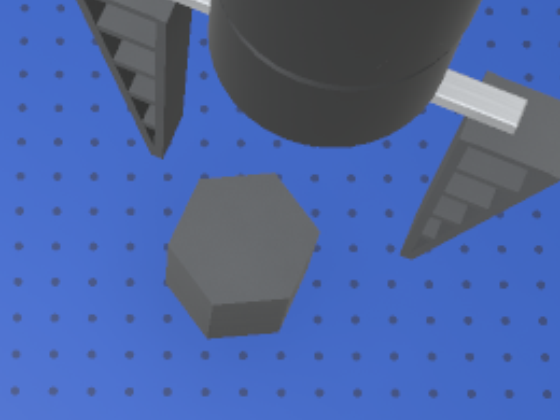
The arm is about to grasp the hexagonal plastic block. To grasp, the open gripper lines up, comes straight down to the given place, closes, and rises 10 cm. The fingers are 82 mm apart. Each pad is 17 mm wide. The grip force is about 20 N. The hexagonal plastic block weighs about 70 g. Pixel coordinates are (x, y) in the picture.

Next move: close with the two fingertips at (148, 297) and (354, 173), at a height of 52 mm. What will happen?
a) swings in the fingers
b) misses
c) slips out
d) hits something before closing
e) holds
b
